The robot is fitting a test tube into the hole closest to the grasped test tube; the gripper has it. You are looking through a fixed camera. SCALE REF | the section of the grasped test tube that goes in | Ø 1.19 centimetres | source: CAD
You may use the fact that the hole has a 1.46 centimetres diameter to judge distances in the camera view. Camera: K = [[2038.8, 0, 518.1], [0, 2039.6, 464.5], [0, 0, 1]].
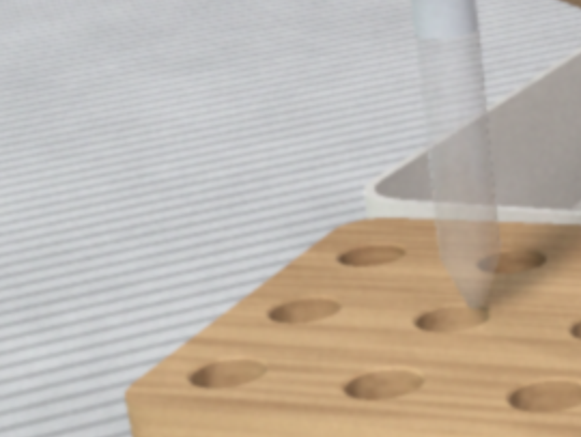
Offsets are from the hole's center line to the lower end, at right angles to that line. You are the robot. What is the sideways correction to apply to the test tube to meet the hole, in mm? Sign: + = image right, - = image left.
-4.9 mm
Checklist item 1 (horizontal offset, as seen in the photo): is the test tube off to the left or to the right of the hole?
Right
